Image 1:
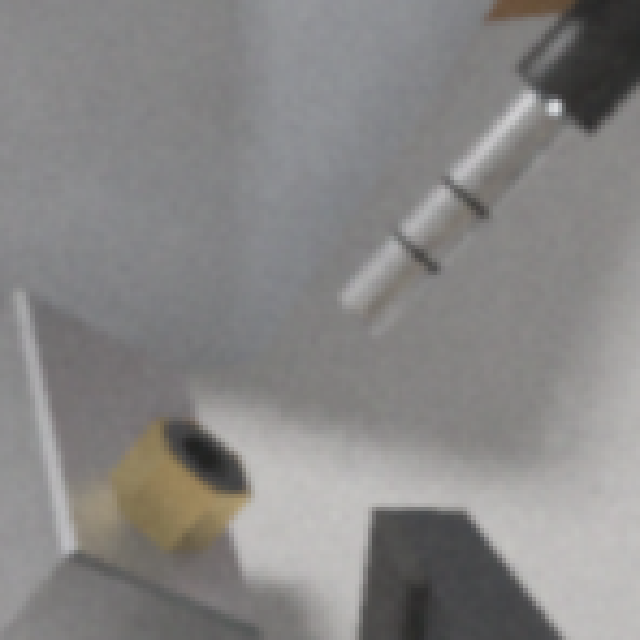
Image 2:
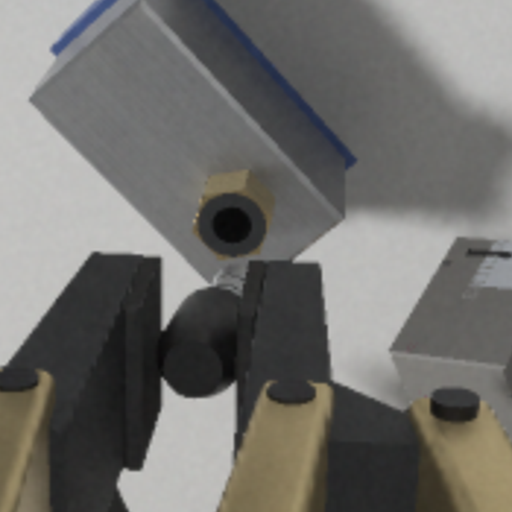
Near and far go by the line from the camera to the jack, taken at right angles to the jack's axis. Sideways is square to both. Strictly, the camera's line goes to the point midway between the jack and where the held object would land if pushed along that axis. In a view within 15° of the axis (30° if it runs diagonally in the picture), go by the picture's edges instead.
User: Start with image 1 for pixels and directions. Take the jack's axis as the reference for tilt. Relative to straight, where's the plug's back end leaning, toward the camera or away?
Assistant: It's leaning away from the camera.
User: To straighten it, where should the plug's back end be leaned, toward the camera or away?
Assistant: It should be leaned toward the camera.
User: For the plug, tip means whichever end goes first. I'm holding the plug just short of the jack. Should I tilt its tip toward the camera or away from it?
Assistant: Away from the camera.
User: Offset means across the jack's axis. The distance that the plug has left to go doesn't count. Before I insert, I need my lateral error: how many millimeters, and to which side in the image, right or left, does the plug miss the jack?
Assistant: 2.6 mm, right
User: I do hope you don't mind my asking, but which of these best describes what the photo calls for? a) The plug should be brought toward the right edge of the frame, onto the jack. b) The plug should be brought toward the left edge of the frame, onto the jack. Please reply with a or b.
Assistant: b
